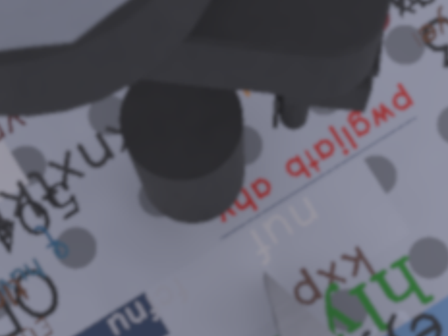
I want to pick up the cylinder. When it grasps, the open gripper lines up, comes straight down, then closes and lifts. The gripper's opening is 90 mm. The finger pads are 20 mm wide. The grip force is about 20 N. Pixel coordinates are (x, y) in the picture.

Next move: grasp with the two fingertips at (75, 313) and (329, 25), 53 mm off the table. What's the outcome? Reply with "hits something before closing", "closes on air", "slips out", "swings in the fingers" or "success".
success
